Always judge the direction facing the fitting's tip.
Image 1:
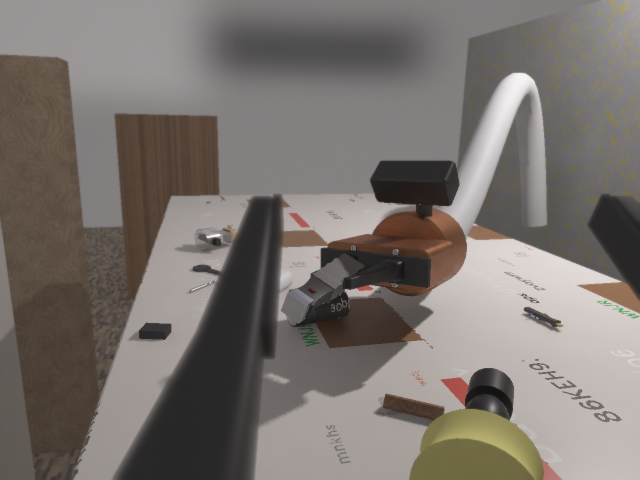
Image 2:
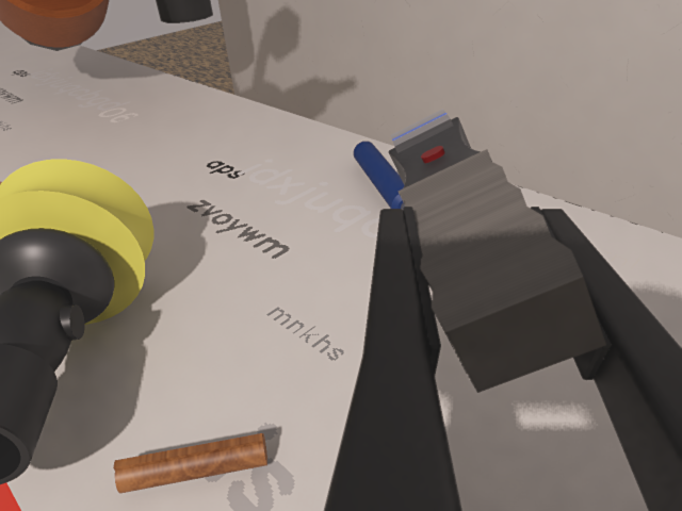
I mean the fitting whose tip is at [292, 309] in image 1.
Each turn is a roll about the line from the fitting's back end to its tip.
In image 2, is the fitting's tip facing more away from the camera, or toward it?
away
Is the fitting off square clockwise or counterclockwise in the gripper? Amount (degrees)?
27.7° clockwise
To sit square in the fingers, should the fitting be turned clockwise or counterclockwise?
counterclockwise
